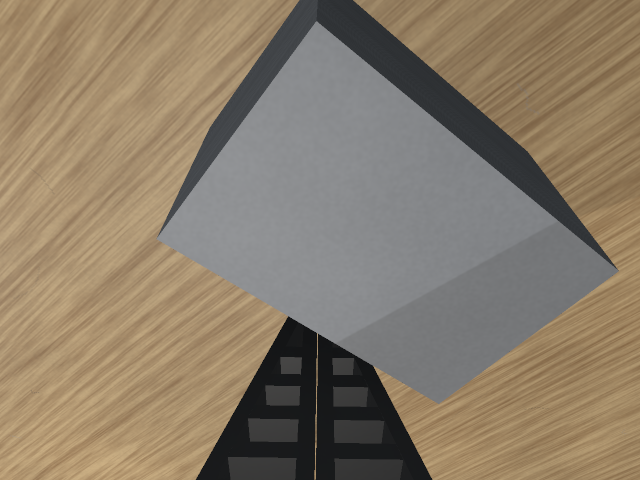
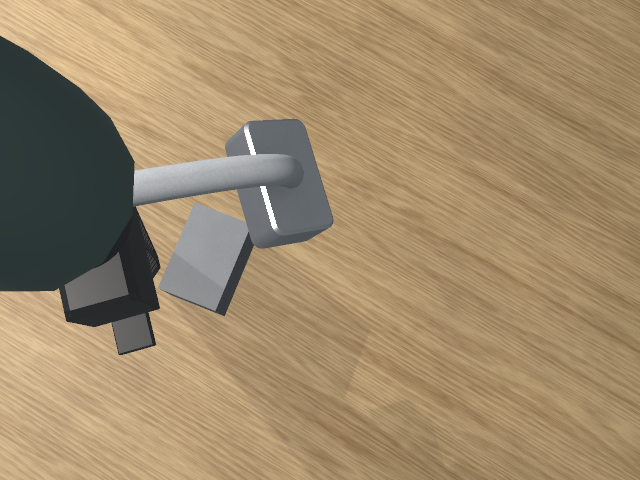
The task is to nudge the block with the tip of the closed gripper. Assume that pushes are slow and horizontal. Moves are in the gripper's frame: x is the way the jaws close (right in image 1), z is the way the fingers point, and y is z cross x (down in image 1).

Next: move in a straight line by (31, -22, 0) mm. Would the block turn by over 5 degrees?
Yes
